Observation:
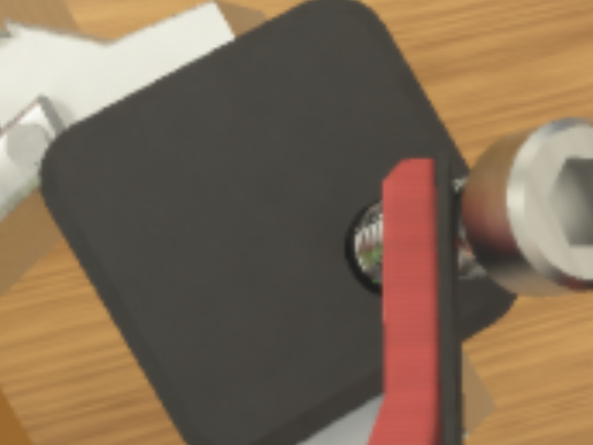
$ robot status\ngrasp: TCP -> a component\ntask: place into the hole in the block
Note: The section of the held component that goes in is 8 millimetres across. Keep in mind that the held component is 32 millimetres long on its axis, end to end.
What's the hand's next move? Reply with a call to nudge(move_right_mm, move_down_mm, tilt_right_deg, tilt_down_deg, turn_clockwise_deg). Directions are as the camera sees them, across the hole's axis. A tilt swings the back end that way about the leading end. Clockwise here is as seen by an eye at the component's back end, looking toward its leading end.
nudge(0.2, -0.1, -26, 2, 0)
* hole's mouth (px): [396, 247]
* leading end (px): [394, 244]
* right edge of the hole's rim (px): [447, 248]
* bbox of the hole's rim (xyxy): [345, 197, 447, 298]
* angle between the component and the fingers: 75°
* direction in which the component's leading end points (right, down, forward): [-0.57, 0.12, 0.81]

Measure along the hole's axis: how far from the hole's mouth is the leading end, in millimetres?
Can't tell exactly from nearly end-on: probably 0 to 11 mm. A look from the side would help.
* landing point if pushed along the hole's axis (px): [394, 248]
